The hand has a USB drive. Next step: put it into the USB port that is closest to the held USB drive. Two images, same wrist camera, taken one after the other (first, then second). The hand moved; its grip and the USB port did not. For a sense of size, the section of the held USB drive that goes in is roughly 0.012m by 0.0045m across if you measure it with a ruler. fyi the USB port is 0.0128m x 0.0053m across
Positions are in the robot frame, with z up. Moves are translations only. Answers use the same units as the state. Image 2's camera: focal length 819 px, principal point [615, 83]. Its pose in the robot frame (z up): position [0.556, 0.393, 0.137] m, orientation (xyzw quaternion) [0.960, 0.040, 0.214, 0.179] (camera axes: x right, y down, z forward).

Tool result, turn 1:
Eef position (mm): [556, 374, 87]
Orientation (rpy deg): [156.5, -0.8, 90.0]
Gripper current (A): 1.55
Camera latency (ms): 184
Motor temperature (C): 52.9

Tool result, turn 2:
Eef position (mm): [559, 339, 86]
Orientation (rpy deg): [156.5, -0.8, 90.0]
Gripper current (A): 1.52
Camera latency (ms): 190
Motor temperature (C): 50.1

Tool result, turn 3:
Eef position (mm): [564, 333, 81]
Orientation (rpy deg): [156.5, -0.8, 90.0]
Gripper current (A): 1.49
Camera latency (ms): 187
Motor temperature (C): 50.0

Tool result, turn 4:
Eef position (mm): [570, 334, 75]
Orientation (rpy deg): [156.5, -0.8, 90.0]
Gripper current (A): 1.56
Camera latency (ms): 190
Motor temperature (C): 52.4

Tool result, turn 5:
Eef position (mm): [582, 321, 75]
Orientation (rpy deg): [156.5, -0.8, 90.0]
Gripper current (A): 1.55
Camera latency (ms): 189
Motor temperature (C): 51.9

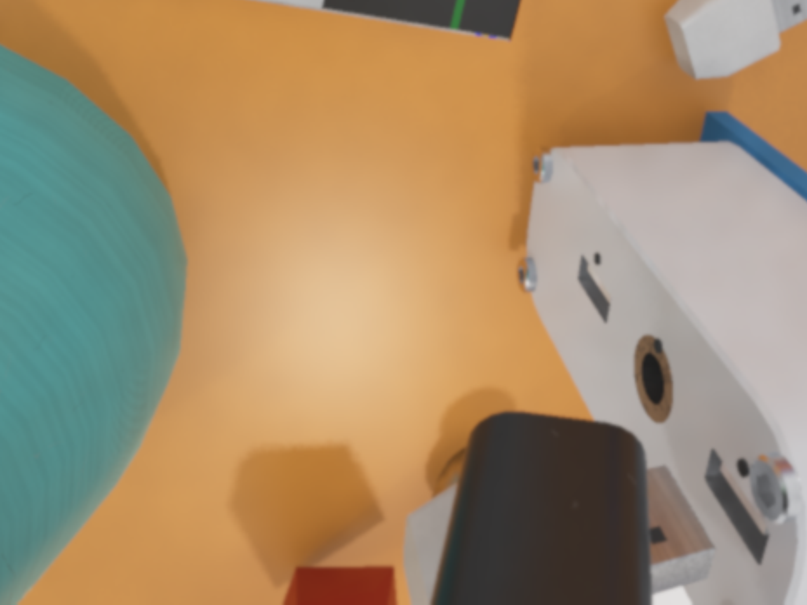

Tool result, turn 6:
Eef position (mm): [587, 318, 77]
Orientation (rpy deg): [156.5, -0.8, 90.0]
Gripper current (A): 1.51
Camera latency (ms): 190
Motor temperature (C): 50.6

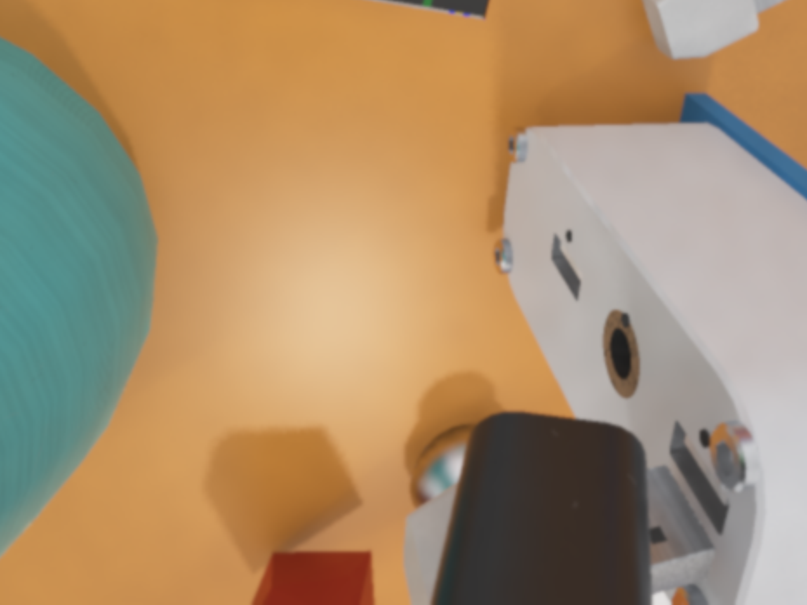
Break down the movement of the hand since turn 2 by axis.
[28, -21, -9]
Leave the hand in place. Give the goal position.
[587, 318, 77]
